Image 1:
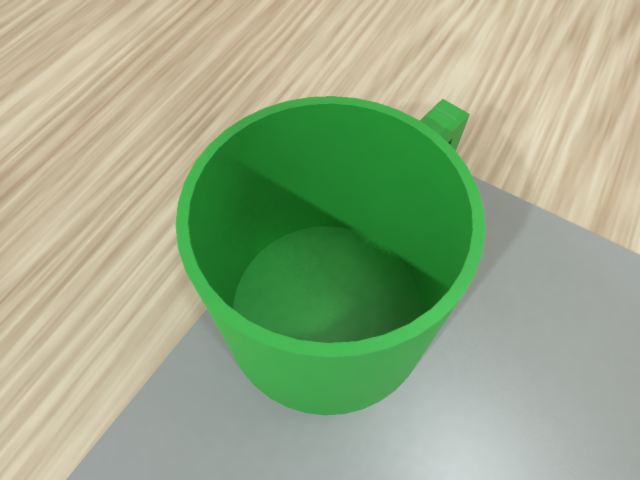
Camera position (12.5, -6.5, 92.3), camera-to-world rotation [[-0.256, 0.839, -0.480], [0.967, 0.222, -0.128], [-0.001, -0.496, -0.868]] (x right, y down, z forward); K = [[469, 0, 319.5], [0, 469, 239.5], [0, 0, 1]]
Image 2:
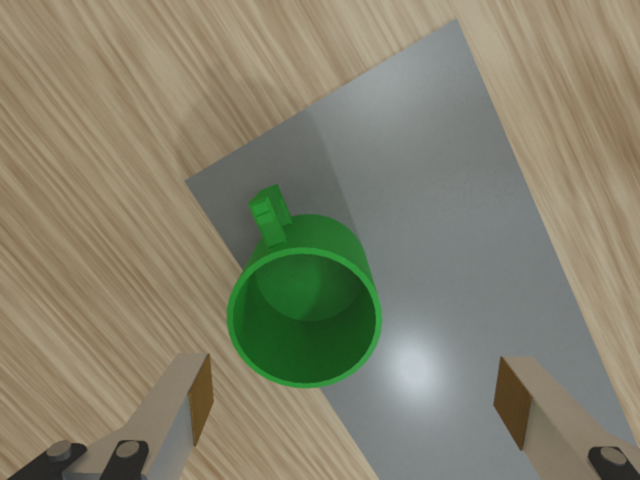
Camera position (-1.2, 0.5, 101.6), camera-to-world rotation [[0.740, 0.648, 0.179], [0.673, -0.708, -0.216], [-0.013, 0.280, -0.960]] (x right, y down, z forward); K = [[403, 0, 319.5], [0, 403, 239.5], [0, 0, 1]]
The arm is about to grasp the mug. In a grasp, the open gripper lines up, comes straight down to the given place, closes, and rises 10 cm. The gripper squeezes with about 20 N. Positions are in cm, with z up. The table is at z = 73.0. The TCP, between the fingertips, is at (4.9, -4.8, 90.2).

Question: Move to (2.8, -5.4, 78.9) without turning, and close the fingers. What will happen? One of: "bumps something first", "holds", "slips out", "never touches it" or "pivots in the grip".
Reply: holds

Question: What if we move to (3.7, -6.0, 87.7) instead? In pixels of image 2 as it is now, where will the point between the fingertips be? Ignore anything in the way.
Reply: (303, 340)

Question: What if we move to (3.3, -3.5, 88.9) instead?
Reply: (341, 305)

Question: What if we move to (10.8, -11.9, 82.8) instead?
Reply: (334, 439)

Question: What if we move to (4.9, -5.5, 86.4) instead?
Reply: (335, 335)

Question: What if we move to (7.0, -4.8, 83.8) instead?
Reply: (375, 324)

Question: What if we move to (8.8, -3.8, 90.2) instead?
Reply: (457, 426)

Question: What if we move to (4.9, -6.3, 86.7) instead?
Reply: (322, 352)
